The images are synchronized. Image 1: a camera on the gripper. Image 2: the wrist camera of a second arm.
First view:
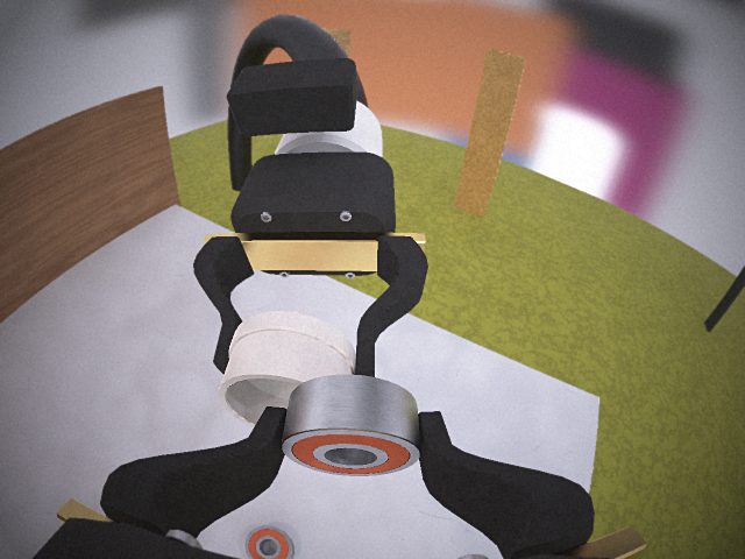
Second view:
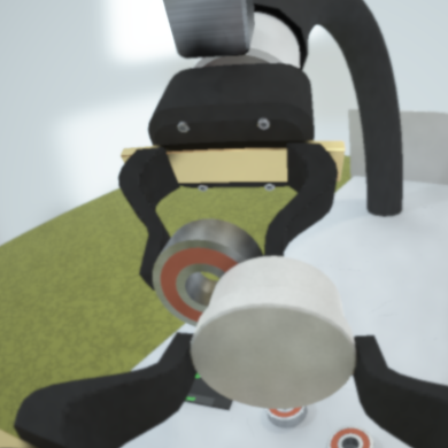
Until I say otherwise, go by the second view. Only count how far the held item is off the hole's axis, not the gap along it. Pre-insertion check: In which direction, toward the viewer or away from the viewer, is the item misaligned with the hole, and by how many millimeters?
Toward the viewer, 1 mm
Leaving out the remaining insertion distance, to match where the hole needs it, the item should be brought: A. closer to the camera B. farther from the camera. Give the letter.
B
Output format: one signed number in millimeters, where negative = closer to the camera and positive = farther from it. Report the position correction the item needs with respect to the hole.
1
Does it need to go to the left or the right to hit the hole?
right
